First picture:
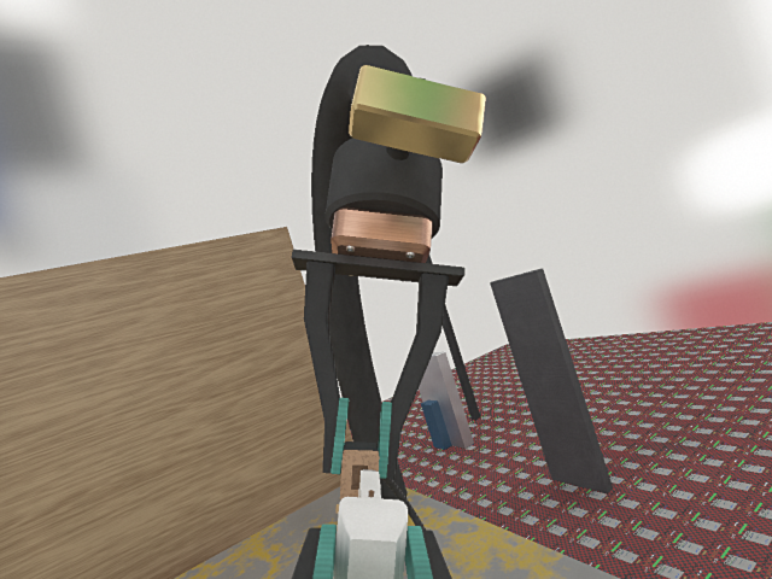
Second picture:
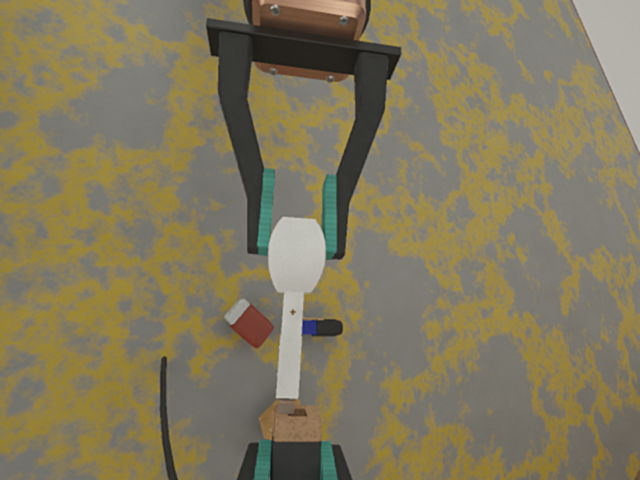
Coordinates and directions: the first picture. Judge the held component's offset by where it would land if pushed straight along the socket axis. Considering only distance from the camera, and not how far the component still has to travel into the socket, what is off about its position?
It is too far from the camera
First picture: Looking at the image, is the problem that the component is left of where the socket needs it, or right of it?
It's right of it.
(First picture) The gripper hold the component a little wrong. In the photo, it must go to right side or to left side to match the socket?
Left side
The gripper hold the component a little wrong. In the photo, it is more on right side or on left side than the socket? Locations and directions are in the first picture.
Right side
